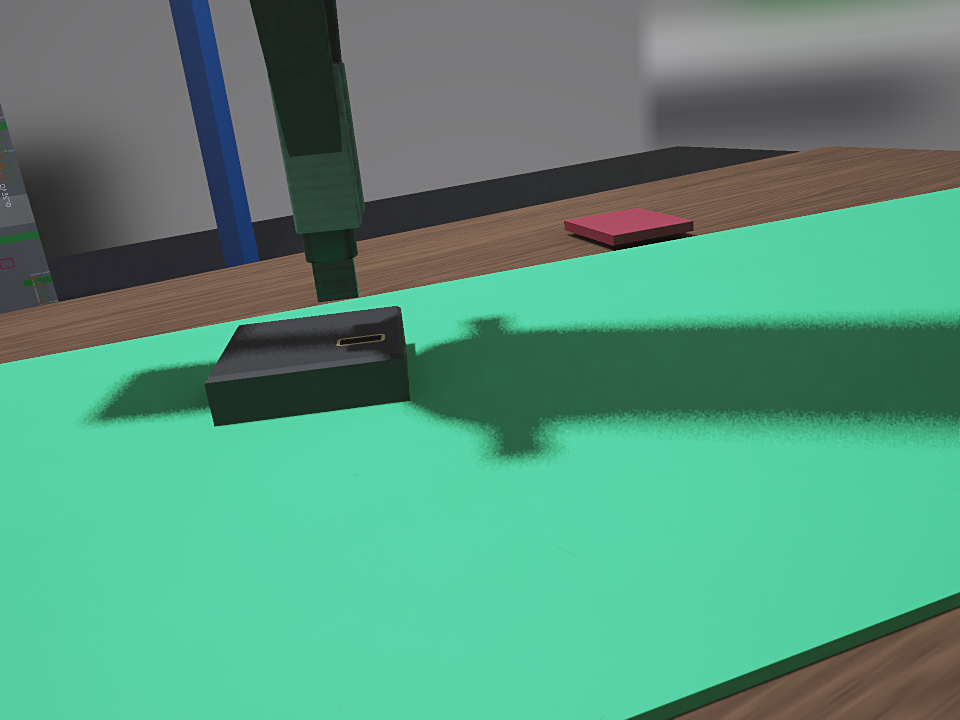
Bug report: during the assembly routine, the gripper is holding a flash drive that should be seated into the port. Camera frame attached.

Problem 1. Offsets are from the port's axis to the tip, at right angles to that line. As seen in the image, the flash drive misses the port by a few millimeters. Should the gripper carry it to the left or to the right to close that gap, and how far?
To the right, 4.5 mm
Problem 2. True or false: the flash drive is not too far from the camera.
False
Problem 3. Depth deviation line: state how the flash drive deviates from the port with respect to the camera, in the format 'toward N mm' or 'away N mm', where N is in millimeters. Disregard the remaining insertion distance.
away 2.6 mm
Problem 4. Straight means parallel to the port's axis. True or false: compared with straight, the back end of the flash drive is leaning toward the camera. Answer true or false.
false
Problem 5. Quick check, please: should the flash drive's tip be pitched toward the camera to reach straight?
No
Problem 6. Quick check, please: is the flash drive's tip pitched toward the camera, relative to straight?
Yes
